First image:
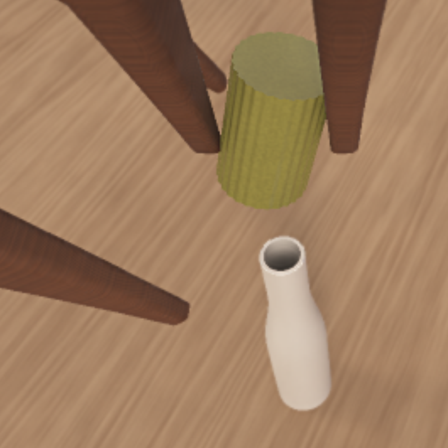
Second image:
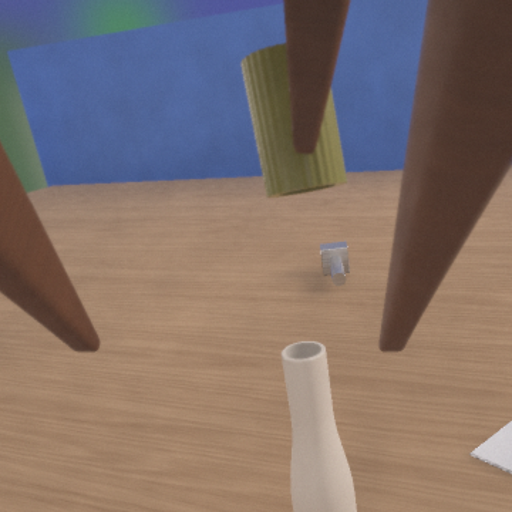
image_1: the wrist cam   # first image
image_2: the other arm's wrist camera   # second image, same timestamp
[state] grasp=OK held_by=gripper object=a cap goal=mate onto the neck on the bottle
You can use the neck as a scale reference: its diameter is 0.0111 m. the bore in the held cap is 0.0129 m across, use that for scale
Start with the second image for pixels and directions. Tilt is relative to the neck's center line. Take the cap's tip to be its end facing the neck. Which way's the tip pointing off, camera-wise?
Toward the camera.

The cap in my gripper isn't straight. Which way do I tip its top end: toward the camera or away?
Toward the camera.

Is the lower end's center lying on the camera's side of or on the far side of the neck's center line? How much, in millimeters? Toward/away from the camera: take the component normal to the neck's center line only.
0.0 mm

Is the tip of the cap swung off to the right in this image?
Yes.

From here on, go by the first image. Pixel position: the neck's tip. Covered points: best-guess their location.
(282, 254)

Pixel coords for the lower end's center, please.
(262, 174)

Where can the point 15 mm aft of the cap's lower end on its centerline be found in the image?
(274, 119)

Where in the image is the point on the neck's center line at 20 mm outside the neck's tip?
(273, 206)

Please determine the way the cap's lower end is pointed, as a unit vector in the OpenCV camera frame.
[-0.24, 0.69, 0.68]

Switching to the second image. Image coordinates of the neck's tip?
(303, 350)

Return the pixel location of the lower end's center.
(307, 190)

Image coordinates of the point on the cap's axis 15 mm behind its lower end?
(294, 119)

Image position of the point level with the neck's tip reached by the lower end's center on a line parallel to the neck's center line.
(325, 347)

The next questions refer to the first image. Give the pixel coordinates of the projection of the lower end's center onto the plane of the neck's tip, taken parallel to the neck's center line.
(281, 275)

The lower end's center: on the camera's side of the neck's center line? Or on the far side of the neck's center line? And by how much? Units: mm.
5.6 mm to the camera's side

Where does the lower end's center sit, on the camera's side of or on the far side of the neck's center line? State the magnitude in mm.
5.6 mm to the camera's side
